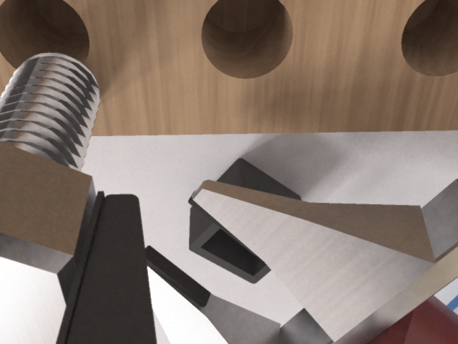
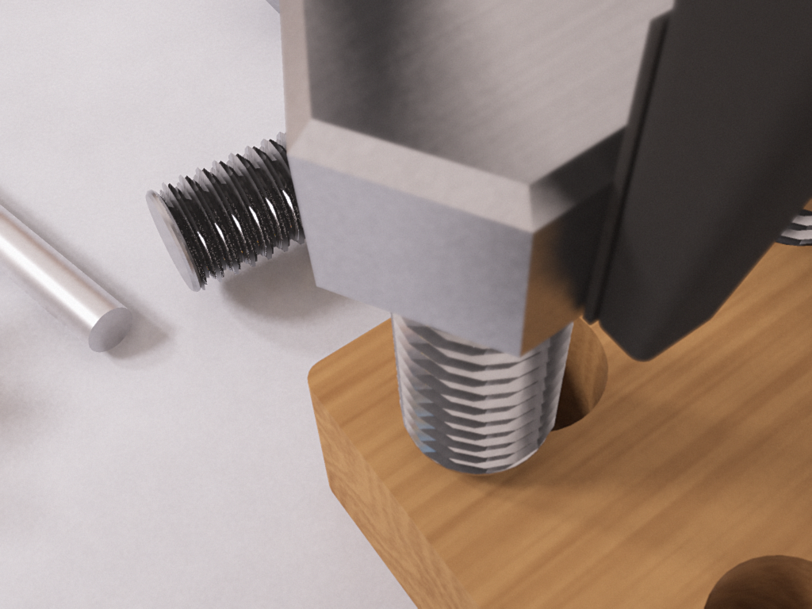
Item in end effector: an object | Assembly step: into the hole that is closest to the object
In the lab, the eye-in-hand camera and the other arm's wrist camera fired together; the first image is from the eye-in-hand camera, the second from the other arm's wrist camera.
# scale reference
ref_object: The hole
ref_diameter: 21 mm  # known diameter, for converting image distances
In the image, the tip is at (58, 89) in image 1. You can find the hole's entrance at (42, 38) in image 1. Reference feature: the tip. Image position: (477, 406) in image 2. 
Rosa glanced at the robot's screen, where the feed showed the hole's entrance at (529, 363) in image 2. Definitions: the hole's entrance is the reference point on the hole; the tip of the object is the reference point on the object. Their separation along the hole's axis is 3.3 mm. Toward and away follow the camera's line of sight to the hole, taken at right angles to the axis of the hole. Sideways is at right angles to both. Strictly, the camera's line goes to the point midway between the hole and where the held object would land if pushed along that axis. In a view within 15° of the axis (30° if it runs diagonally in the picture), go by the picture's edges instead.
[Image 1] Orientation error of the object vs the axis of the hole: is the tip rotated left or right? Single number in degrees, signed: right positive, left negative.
-3
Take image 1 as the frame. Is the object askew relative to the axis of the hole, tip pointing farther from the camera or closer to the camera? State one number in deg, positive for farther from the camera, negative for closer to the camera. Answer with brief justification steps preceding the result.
If it were straight, the object would be seen about 30° from end-on
It's seen about 32° from end-on
Its tail end leans 32 - 30 = 2° farther from the camera, so its tip points closer to the camera
Final answer: -2
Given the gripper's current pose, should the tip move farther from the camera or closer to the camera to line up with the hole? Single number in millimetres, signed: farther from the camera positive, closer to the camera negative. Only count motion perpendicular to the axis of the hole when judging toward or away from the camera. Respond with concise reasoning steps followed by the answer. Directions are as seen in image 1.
Image 1: tip at (58, 89), hole at (42, 38)
Image 2: tip at (477, 406), hole at (529, 363)
Let g be the gap along the axis, d the offset away from image 1's camera, and s the offset to the right in image 1
s ≈ 8.5 mm
In image 1 it looks 7.5 mm out along the axis: 0.45 g + 0.89 d - 0.07 s = 7.5
In image 2 it looks -6.5 mm out along the axis: 0.53 g - 0.16 d - 0.83 s = -6.5
Solving: g = 3.3 mm, d = 7.4 mm
Final answer: -7.4
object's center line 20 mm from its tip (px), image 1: (38, 137)
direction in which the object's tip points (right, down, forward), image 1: [-0.06, -0.62, 0.79]
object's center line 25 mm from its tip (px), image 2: (481, 300)
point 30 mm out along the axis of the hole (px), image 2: (551, 220)
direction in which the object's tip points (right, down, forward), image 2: [0.04, 0.54, 0.84]
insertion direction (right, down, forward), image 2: [0.02, 0.58, 0.82]
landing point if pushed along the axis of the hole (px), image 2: (476, 419)
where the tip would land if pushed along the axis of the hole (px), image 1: (61, 82)
